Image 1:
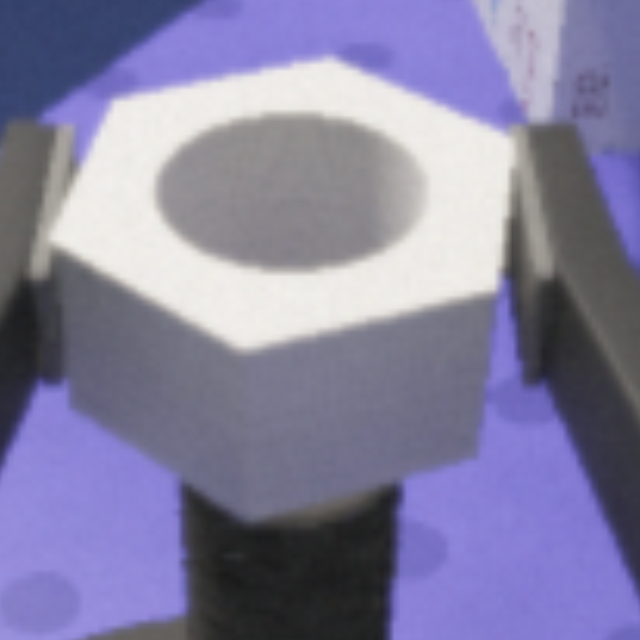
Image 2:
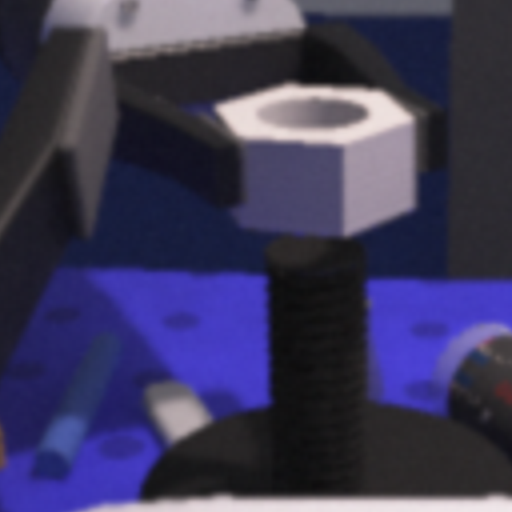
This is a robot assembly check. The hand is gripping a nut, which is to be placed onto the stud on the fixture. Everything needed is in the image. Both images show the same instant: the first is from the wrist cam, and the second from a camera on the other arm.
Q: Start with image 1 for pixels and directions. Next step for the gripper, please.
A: It's lined up and straight, so slide it straight on.
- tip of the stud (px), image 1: [291, 438]
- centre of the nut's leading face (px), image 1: [291, 358]
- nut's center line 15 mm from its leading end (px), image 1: [291, 235]
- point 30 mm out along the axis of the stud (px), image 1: [294, 199]
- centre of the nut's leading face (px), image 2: [314, 201]
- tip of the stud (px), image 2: [315, 248]
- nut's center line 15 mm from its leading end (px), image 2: [313, 136]
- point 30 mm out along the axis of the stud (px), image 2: [312, 120]
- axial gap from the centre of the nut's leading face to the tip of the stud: 11.1 mm
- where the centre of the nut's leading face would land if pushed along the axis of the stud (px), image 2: [315, 248]
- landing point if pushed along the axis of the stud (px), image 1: [290, 440]
